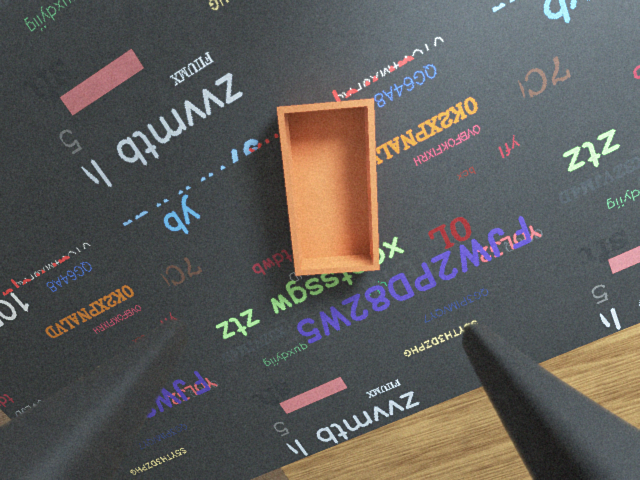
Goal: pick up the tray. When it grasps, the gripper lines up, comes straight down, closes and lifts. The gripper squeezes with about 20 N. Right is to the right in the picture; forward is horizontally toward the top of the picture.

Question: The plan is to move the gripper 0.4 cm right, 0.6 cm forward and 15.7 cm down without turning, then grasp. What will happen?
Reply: The fingers miss it, and close on air.
